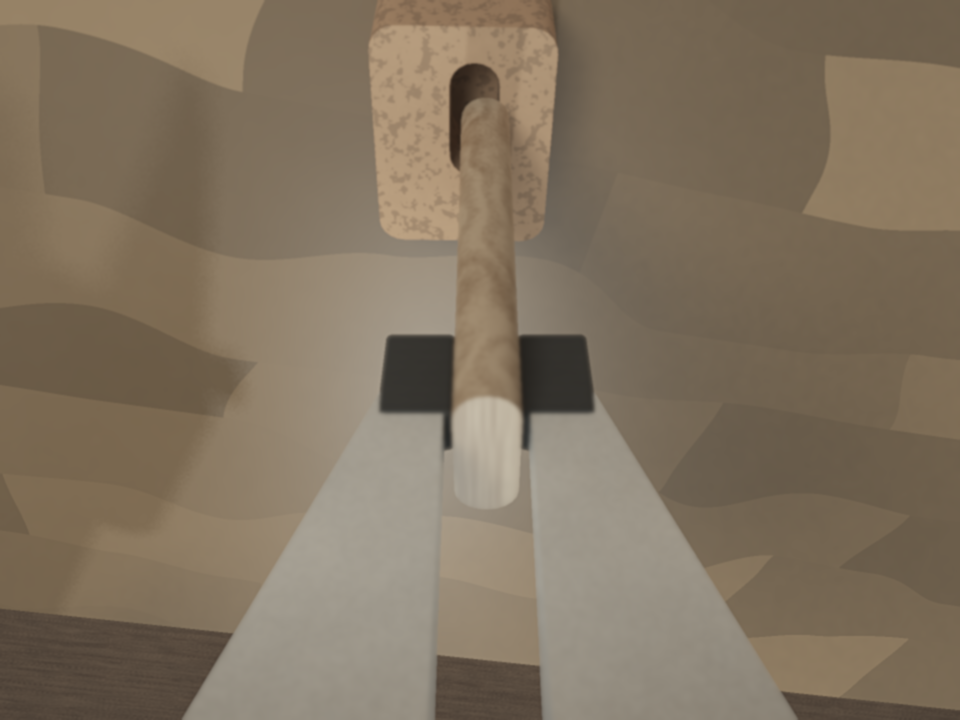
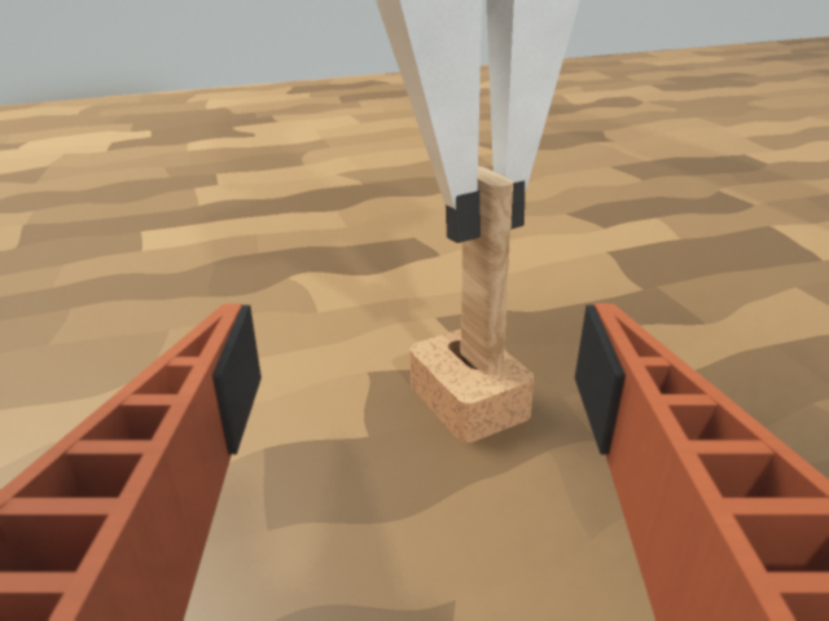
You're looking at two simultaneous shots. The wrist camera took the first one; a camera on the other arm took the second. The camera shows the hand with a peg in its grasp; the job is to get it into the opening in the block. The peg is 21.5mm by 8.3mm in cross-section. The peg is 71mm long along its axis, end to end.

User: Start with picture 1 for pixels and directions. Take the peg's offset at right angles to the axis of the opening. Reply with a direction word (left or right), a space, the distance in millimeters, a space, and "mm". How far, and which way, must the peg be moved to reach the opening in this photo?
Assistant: left 2 mm

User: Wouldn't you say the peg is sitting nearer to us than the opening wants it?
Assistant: No
